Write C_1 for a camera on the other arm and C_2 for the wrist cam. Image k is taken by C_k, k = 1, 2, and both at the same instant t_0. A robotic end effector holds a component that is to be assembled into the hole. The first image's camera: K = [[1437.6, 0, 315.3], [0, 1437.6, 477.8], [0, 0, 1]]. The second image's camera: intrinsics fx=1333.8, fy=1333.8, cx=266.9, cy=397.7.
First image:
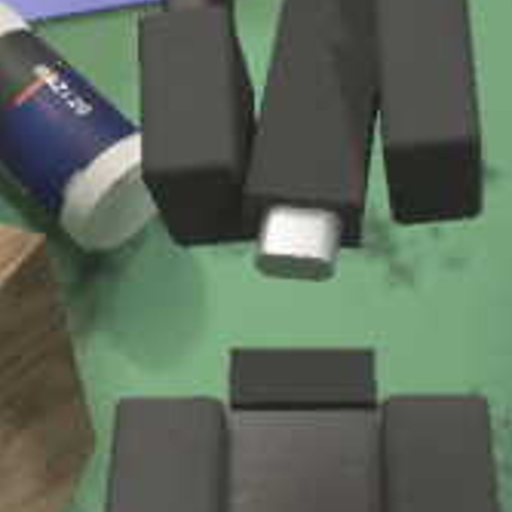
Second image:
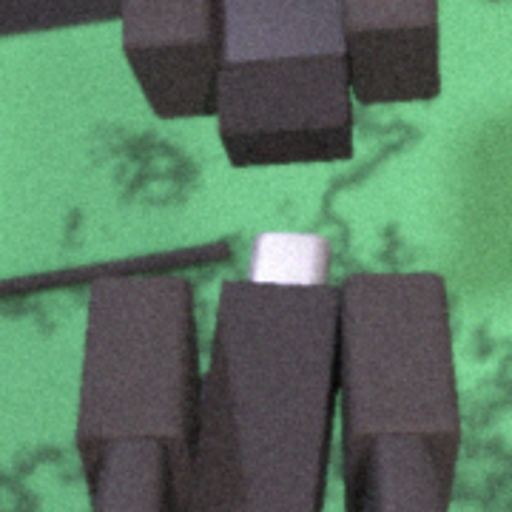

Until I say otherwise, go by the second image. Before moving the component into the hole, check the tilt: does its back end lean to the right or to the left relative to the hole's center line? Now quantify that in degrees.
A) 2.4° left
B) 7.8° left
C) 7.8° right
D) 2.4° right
B

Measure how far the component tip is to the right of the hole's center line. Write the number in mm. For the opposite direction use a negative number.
0.5

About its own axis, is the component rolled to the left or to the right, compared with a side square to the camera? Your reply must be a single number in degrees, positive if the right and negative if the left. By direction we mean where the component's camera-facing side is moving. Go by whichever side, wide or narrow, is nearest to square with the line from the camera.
-10.7

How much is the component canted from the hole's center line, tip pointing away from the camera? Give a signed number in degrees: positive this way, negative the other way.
5.2

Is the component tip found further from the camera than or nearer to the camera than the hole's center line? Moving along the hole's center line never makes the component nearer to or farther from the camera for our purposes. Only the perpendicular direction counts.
Nearer

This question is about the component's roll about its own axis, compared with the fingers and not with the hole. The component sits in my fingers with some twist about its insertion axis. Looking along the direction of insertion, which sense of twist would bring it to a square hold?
Clockwise

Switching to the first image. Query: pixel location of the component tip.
[293, 267]

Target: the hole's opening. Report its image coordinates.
[303, 378]

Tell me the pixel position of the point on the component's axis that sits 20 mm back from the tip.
[317, 128]

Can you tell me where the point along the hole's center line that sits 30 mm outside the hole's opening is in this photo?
[303, 178]

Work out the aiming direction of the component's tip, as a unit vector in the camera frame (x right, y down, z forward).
[-0.12, 0.84, -0.53]

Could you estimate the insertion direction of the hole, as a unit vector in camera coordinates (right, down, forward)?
[0.00, 0.78, -0.62]

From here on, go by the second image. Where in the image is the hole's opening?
[287, 148]

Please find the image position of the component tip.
[293, 241]

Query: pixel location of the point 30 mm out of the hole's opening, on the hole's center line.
[291, 416]

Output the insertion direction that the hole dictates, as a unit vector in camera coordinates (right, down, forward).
[-0.01, -0.97, 0.24]

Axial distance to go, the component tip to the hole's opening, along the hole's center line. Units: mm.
12.1 mm

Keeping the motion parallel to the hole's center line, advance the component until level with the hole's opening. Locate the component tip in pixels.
[291, 134]

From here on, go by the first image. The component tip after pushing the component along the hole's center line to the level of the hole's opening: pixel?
[293, 354]
